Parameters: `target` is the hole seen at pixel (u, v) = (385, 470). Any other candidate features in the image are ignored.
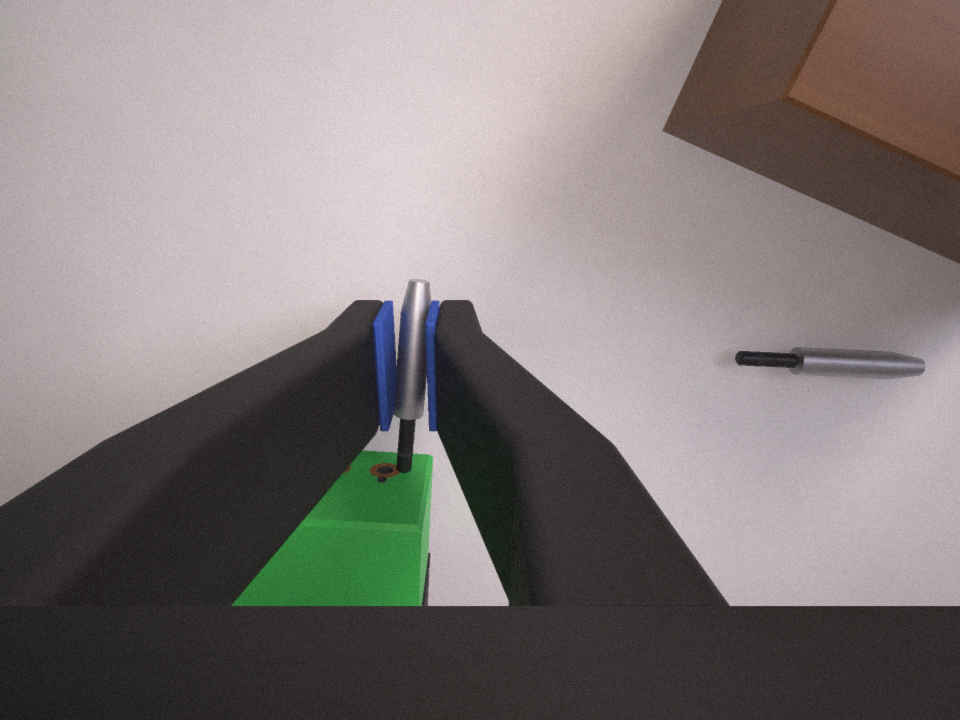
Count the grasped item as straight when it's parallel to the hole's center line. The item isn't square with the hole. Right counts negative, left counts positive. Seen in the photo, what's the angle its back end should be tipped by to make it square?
2°
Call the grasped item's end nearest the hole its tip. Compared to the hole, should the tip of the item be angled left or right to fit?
Right.
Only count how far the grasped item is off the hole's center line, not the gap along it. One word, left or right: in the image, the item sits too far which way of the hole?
right
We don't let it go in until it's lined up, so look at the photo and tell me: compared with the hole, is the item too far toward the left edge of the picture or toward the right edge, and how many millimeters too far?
Toward the right edge, 4.2 mm
